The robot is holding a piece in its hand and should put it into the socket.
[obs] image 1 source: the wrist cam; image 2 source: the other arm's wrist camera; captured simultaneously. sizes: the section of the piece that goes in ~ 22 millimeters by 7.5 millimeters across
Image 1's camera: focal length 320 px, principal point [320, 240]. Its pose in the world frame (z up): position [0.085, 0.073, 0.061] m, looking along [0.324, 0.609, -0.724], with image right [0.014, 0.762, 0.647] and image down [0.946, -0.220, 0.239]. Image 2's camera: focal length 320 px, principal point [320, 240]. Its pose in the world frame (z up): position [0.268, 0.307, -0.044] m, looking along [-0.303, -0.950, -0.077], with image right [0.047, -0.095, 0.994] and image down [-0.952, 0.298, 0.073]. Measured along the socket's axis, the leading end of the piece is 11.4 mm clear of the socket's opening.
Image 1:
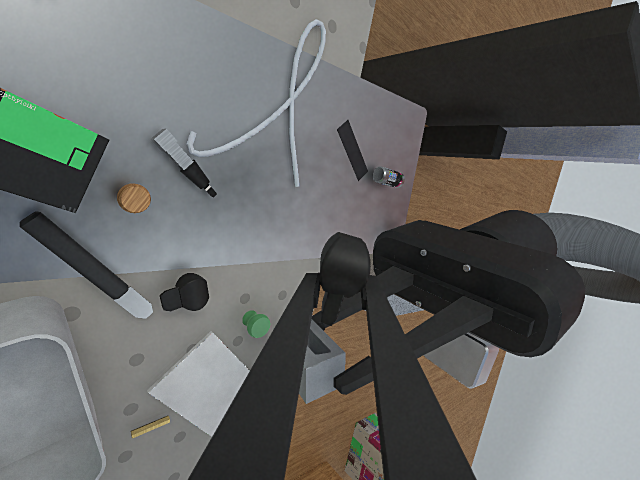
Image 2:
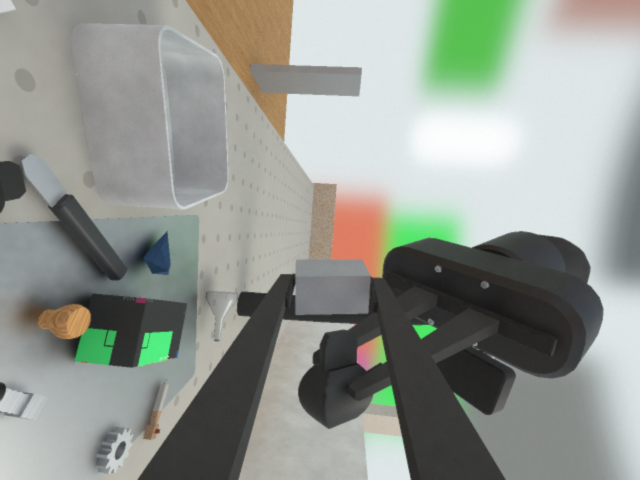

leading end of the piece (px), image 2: [337, 332]
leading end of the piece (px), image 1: [326, 318]
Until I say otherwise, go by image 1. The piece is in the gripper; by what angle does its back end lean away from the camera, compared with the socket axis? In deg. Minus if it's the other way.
+12
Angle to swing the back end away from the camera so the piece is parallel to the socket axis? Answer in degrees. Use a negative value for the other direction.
-12
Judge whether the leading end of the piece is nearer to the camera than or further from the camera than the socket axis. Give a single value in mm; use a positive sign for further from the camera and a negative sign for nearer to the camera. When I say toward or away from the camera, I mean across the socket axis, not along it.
+3.6
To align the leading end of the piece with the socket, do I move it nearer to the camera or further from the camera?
nearer
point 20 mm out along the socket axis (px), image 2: [334, 337]
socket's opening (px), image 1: [312, 341]
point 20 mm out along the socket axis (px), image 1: [312, 307]
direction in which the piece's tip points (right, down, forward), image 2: [0.02, -1.00, 0.04]
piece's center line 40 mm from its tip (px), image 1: [349, 243]
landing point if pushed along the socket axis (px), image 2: [338, 312]
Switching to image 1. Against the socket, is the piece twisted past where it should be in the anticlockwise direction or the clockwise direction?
clockwise
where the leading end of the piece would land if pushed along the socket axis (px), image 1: [325, 337]
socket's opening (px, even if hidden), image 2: [335, 304]
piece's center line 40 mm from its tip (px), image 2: [335, 411]
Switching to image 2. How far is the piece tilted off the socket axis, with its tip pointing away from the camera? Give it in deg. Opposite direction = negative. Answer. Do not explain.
+20
